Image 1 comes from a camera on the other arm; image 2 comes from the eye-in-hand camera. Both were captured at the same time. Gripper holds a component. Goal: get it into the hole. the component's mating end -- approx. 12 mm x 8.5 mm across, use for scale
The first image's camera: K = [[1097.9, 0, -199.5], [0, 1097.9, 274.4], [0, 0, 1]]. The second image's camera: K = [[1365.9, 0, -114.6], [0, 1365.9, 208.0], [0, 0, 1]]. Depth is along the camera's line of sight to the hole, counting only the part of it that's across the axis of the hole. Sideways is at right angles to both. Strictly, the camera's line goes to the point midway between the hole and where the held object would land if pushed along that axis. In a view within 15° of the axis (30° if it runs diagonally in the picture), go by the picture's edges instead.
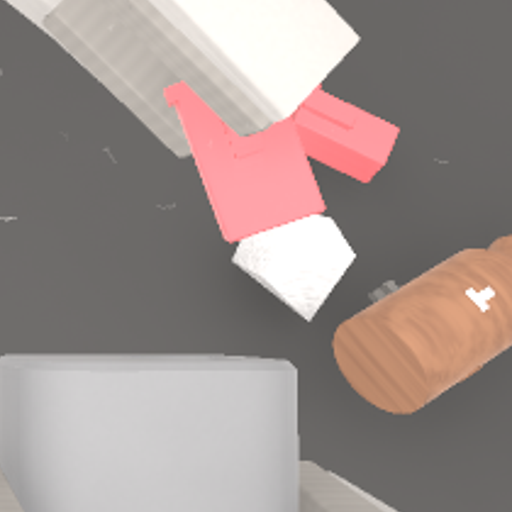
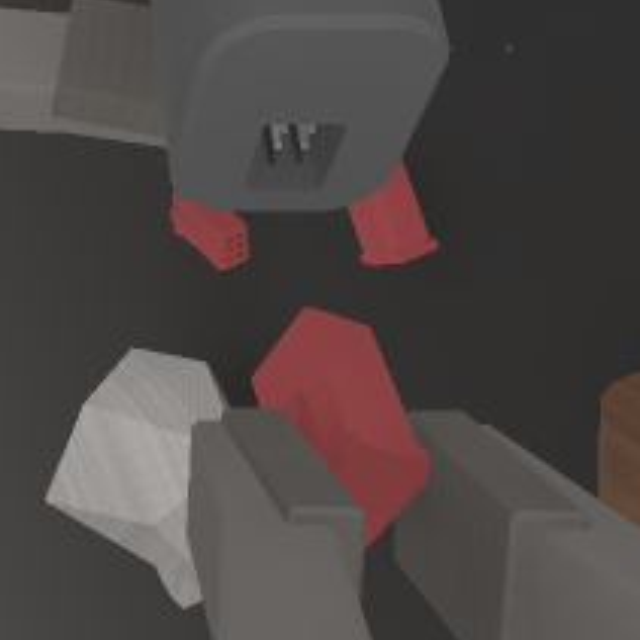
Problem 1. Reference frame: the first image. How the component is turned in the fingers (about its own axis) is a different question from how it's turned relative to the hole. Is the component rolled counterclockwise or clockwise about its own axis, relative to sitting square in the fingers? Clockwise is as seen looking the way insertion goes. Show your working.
Across its leading end, its midline runs from (226, 241) to (322, 209)
Square in the fingers, that would run from (231, 241) to (315, 210)
So it's rolled about 22° clockwise
Answer: Clockwise

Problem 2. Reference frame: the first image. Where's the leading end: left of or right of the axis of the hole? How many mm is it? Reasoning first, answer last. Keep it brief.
Leading end at (273, 226), hole at (180, 357)
Gap along the axis ≈ 16.8 mm
Pushed straight in, it lands at (275, 357)
Its miss has a component of 95.0 px right
Scale that way ≈ 8.47 px/mm
Offset = 95.0 / 8.47 = 11.2 mm
Answer: 11.2 mm right

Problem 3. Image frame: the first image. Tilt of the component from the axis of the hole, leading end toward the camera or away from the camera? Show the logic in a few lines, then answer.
If it were straight, the component would be seen about 94° from end-on
It's seen about 86° from end-on
Its back end leans 94 - 86 = 8° toward the camera, so its leading end points away from the camera
Answer: Away

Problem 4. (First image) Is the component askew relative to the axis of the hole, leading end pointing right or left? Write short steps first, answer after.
Leading end at (273, 226)
10 mm back along its center line: (246, 153)
If it were straight, that would be at (272, 148)
The difference has a component of 26.6 px left
At about 8.41 px/mm, that's 26.6 / 8.41 = 3.2 mm
Its back end leans asin(3.2 / 10) = 19° that way, so its leading end points right
Answer: Right

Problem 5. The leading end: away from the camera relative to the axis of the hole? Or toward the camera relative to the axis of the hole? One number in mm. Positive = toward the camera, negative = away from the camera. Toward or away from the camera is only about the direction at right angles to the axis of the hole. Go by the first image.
-7.8

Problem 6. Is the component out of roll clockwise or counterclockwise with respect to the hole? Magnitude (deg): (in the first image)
22 degrees clockwise

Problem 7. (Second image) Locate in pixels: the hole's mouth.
(293, 158)

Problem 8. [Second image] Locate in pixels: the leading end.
(309, 353)

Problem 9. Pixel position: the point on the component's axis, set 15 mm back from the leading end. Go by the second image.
(344, 452)

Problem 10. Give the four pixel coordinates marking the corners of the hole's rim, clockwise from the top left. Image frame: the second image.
(264, 123), (348, 124), (320, 190), (242, 190)

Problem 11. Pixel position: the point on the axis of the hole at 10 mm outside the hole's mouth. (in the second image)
(307, 235)

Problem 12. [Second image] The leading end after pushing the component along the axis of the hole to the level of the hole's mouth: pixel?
(288, 225)

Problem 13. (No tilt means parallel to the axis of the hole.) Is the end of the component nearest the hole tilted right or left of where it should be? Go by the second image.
left

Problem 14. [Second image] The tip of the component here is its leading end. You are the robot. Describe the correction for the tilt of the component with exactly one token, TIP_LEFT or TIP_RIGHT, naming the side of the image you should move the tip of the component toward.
TIP_RIGHT
